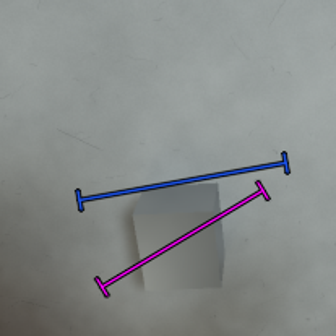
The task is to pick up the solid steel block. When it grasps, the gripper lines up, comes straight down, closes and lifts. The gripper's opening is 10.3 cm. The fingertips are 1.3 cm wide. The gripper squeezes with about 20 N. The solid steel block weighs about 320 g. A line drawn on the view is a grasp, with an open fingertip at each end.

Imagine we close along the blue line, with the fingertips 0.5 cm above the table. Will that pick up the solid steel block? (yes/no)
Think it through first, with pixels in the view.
Open fingertips: (79, 200) and (285, 162)
Way in: clear.
The fingers overlap it by 2.2 cm from their tips.
They meet a corner or a slope.
That's too steep for friction to hold.
Answer: no
